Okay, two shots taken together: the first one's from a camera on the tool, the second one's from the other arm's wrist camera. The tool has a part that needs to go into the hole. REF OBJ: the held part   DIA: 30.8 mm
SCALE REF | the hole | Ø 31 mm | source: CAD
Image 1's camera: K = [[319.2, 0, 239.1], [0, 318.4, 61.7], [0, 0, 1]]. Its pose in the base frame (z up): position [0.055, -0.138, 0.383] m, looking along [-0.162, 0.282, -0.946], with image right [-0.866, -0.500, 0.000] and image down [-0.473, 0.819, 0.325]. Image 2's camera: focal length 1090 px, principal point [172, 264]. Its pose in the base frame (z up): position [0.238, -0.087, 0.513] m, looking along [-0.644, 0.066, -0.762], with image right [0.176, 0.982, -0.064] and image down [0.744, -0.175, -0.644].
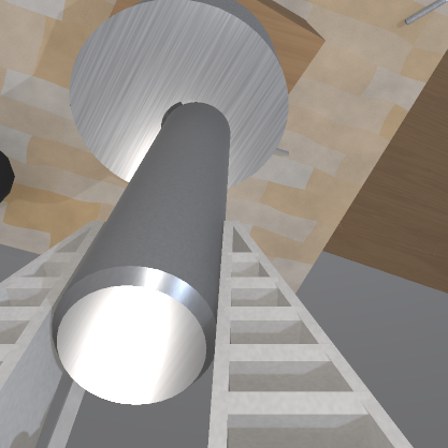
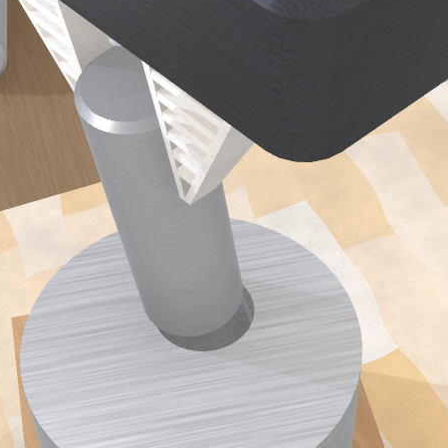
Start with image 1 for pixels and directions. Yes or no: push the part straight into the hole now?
No. Tilt the part's rear end 7.1° away from the camera, pivoting on its leading end. Shift the part 0.23 cm left and 0.22 cm away from the camera. Then push it straight in.
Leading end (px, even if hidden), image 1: [197, 132]
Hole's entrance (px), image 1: [193, 128]
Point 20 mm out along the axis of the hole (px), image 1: [186, 153]
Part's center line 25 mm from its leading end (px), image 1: [189, 158]
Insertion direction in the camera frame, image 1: [0.00, -0.33, 0.95]
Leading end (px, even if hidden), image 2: [193, 296]
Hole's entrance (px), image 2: [203, 310]
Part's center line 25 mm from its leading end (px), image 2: [180, 248]
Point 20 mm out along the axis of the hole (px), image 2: [201, 268]
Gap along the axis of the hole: 0.55 cm
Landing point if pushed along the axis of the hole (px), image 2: [194, 307]
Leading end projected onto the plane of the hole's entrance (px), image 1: [198, 126]
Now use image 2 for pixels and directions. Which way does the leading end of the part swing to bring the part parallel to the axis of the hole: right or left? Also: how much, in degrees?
Left, 5.9°
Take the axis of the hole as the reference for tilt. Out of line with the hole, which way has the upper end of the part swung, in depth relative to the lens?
Toward the lens
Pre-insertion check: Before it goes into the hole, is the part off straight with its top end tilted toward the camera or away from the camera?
Its top end is tilted 4.4° toward the camera.
